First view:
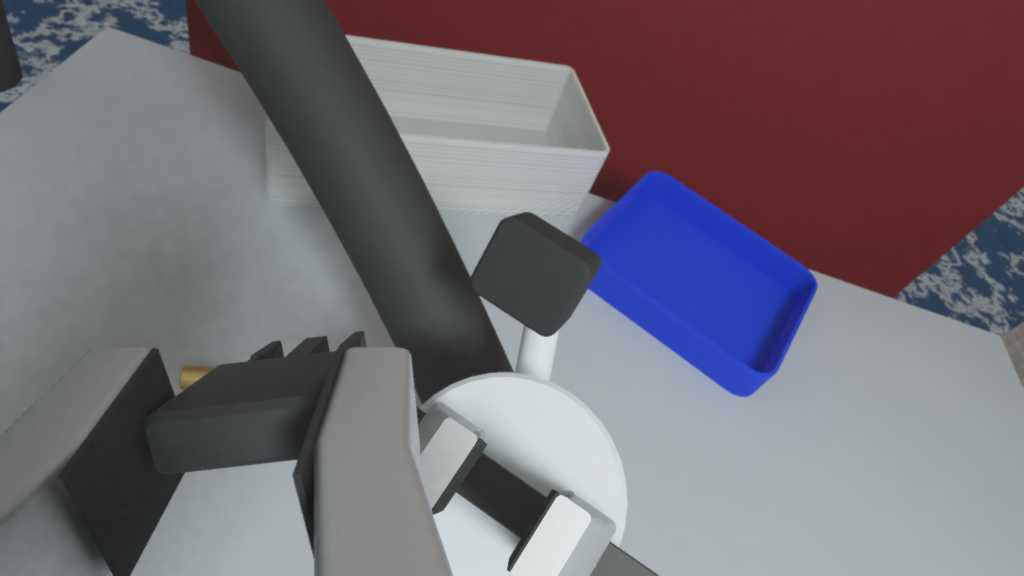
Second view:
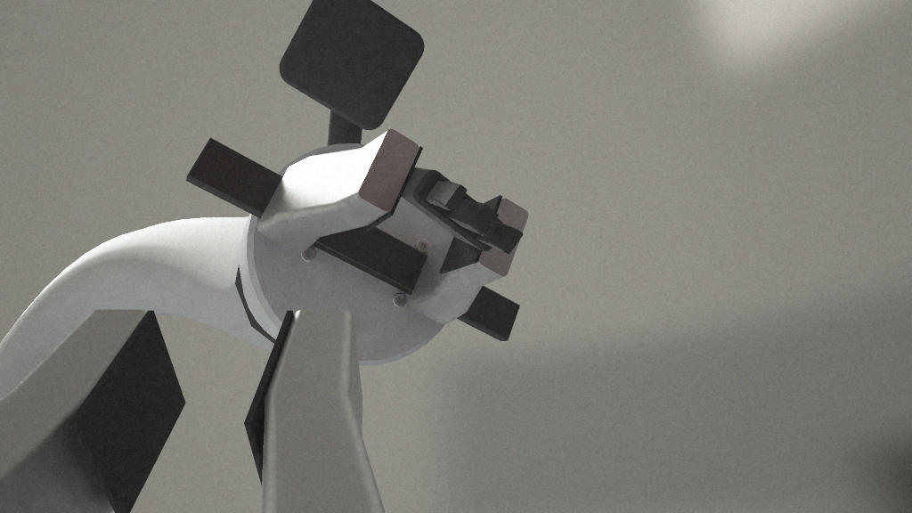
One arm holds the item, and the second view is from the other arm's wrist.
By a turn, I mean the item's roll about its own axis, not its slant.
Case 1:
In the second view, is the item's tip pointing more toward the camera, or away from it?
toward

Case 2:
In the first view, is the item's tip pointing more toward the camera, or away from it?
away

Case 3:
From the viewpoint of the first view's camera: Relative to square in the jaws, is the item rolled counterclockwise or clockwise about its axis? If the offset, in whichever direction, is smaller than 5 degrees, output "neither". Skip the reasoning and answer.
counterclockwise

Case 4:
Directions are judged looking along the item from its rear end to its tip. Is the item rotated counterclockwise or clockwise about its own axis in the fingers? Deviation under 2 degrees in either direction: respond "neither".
counterclockwise
